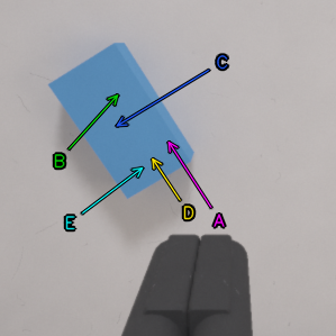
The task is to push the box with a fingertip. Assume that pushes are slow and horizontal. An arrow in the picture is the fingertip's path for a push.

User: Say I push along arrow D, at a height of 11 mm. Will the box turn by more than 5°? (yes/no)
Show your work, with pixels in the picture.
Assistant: The push goes from (180, 200) to (152, 159).
In the picture, it goes mostly up.
The center of mass is at (125, 120).
The push's line passes through the center of mass.
Pushing up, through the center of mass, slides it with almost no turn.
Answer: no
